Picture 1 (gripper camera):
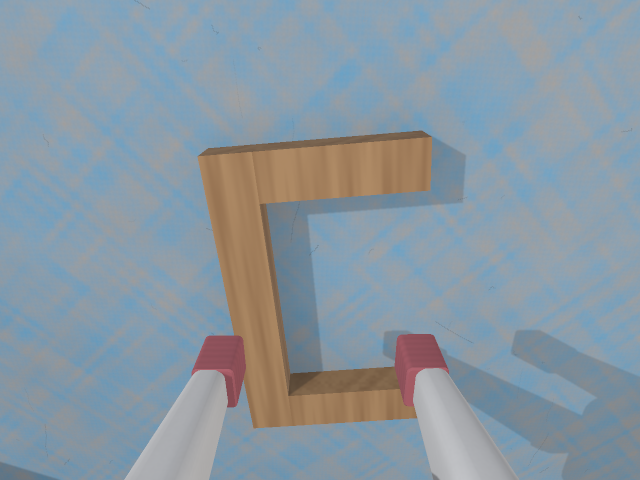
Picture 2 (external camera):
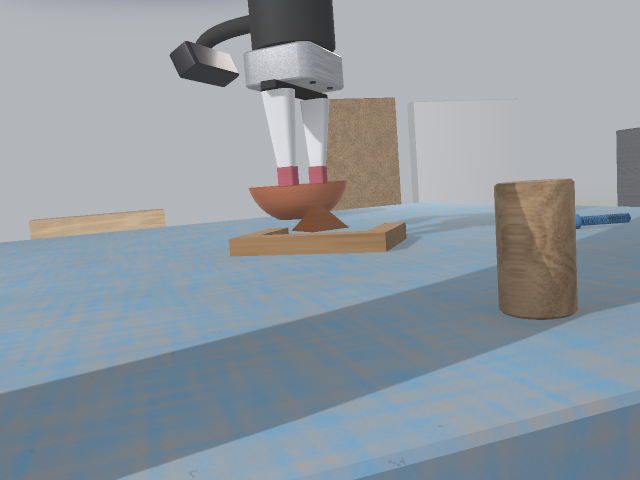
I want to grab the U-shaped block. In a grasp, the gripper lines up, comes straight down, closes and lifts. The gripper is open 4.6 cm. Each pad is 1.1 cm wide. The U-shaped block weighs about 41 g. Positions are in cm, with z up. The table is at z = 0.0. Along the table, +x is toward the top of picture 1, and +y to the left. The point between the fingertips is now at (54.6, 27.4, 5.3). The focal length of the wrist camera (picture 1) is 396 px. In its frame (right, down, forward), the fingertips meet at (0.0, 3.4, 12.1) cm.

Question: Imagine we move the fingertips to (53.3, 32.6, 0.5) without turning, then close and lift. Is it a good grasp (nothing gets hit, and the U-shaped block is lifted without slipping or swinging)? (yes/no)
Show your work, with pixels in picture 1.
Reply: Open fingertips: (143, 302) and (250, 301)
Their height above the table: 0.5 cm
Way in: a finger hits the U-shaped block at (251, 326).
Answer: no

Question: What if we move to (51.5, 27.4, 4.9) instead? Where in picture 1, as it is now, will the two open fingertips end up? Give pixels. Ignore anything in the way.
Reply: (253, 416) and (386, 415)

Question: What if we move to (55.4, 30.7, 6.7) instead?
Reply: (107, 365) and (281, 364)
